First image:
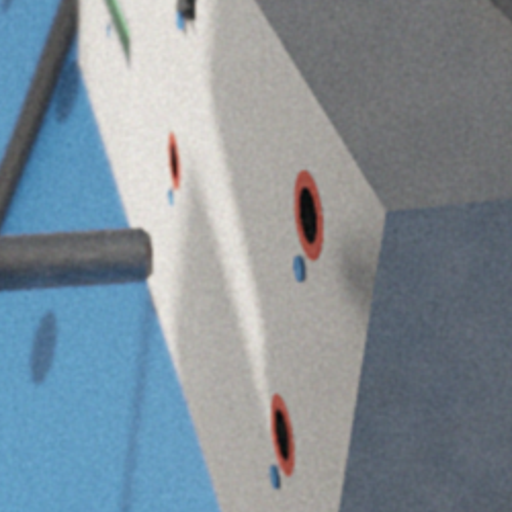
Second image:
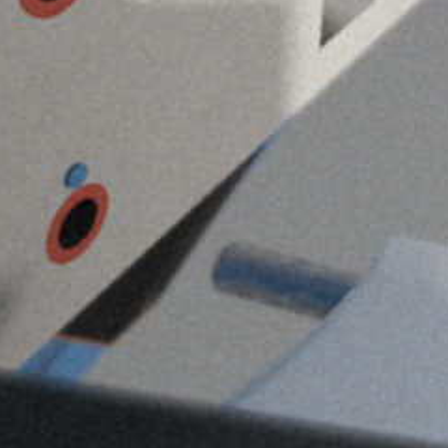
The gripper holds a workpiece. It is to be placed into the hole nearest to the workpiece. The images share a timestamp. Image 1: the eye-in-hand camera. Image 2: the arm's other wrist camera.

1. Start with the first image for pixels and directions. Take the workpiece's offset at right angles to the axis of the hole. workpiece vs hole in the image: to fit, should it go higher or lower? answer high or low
high
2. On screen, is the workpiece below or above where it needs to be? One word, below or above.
below
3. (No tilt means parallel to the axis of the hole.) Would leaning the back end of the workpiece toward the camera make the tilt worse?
No
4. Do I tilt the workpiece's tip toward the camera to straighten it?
No.
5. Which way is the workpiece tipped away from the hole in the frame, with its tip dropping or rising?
dropping
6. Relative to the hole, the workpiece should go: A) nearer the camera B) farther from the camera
A
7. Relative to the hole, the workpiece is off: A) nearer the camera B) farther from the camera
B
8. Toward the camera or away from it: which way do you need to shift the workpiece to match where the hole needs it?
Toward
